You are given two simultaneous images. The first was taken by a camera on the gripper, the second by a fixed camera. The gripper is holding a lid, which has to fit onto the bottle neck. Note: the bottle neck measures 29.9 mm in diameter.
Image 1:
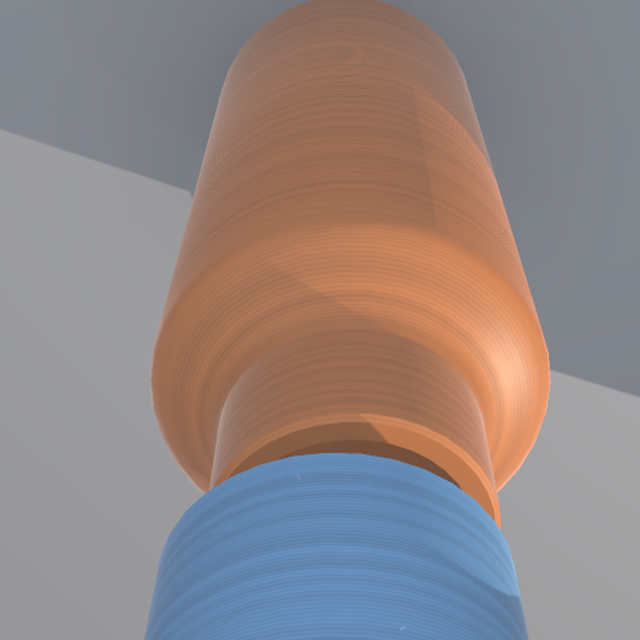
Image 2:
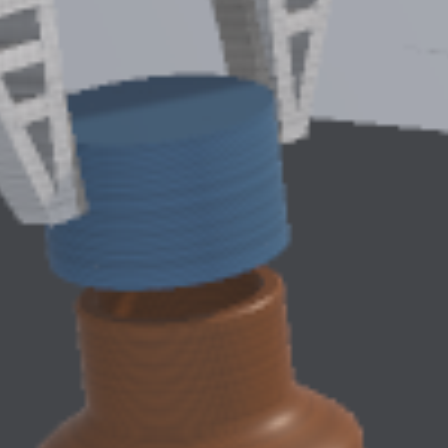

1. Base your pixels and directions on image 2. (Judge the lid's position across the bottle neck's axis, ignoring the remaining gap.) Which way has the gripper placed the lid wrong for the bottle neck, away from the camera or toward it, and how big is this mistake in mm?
Toward the camera, 1.8 mm.
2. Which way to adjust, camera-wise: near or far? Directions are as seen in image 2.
Far.
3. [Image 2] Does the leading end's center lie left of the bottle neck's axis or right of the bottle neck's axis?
left
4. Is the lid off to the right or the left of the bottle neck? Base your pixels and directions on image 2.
It's off to the left.
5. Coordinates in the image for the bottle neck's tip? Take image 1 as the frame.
[352, 536]
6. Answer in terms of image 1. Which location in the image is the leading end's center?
[336, 590]
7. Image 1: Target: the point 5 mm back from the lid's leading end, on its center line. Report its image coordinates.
[336, 630]
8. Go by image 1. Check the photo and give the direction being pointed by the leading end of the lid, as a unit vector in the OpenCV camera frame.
[0.00, -0.52, 0.85]
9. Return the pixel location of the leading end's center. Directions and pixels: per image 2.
[169, 251]
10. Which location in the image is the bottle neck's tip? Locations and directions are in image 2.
[178, 290]
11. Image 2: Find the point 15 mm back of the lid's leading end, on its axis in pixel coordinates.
[157, 149]
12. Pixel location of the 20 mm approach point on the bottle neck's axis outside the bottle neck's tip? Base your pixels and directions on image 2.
[163, 155]
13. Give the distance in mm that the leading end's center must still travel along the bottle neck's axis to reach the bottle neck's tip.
6.4 mm
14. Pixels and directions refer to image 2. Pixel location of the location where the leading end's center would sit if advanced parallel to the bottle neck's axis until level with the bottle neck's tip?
[174, 294]
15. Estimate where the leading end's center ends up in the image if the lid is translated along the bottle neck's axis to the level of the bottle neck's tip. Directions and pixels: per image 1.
[336, 543]
